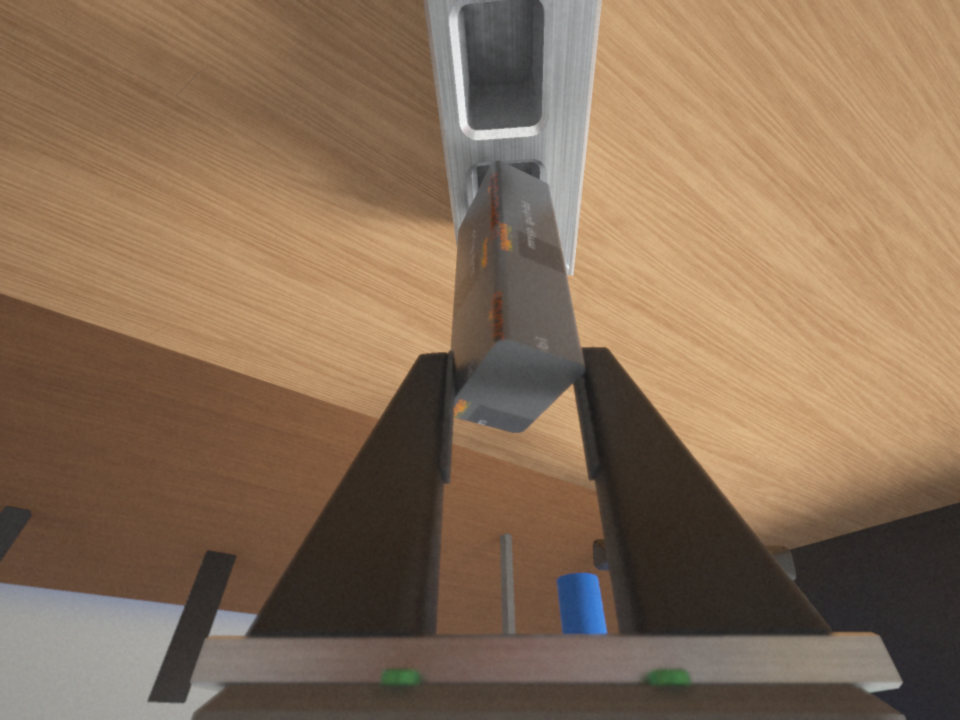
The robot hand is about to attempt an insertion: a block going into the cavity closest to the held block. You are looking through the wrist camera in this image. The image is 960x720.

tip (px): [502, 211]
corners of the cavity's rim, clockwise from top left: [470, 169], [541, 164], [538, 246], [478, 249]
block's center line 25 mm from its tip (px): [504, 256]
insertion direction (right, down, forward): [0.01, -0.75, 0.66]
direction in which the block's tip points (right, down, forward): [0.01, -0.75, 0.66]
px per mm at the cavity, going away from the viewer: 2.5
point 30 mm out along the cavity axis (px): [510, 261]
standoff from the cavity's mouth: 9.4 mm
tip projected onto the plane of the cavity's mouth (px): [501, 196]
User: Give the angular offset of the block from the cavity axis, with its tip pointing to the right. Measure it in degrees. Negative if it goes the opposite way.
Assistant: 0.0
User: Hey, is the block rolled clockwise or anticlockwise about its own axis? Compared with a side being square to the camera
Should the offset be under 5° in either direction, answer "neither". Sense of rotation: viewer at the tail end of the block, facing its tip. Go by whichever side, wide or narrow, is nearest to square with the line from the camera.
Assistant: clockwise
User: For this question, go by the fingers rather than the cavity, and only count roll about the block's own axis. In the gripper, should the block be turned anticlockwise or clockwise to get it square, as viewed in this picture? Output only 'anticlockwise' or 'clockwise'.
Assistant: anticlockwise
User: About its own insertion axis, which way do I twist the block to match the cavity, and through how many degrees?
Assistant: Counterclockwise, through 29.6 degrees.
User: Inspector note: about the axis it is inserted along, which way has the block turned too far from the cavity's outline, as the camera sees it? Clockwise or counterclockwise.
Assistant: clockwise
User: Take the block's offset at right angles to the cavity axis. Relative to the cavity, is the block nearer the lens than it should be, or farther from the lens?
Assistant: Nearer
